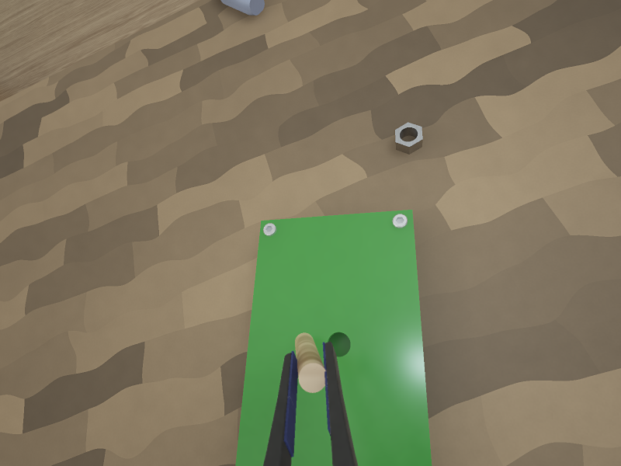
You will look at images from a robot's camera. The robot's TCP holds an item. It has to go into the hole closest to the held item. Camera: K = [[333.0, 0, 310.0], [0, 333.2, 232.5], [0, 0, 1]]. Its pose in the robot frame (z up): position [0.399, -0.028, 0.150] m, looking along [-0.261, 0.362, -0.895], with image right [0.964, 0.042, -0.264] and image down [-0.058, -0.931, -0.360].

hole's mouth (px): (338, 344)
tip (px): (304, 342)
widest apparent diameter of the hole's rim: 25 px
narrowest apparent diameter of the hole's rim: 23 px
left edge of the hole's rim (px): (327, 344)
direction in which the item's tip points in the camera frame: [-0.07, 0.12, 0.99]
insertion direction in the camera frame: [0.26, 0.36, 0.89]
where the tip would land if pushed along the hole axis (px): (310, 344)
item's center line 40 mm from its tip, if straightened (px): (263, 333)

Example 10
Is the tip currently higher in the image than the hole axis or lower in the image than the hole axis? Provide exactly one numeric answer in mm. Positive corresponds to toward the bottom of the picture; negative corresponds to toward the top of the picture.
0

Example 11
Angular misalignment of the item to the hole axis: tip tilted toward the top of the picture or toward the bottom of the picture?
up

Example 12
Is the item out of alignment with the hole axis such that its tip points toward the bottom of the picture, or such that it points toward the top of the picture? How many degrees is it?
up, 15 degrees

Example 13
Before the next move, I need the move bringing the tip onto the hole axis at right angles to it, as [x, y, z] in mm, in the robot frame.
[11.8, 0.2, 0.0]

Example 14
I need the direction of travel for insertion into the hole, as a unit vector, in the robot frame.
[0.00, 0.00, -1.00]

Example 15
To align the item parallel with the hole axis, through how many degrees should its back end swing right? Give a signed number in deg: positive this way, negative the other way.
-19

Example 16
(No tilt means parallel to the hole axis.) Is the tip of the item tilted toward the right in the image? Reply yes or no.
no

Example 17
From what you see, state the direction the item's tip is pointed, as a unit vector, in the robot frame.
[-0.33, 0.25, -0.91]
